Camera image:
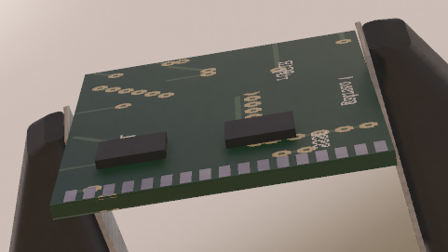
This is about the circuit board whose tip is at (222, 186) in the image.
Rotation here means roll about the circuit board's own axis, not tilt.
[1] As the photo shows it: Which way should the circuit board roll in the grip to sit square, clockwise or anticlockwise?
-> Anticlockwise

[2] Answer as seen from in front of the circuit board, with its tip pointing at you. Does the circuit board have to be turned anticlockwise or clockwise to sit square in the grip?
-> Anticlockwise

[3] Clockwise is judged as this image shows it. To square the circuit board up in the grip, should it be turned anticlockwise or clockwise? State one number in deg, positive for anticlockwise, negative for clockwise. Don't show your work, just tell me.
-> 7

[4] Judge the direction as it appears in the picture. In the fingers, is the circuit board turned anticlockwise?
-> No
